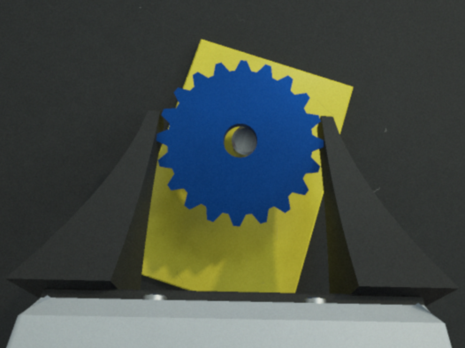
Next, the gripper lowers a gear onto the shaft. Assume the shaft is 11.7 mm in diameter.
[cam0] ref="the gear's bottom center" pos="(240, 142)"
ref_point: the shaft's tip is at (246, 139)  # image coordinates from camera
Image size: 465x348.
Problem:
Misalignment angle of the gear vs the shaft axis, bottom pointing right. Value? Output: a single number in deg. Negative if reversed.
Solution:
0
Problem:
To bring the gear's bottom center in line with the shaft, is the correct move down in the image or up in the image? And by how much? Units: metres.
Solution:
Up, 0.0019 m
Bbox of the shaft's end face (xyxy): [234, 127, 259, 152]
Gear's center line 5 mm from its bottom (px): (240, 141)
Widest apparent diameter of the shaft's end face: 25 px
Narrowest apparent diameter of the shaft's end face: 24 px
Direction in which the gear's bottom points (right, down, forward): [-0.01, 0.15, 0.99]
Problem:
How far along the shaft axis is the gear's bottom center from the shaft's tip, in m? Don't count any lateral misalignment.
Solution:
Can't tell exactly when looking along the axis: about 0.0030 to 0.0180 m. A side view would settle it.
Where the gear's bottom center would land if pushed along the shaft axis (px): (240, 144)
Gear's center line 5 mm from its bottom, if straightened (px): (240, 140)
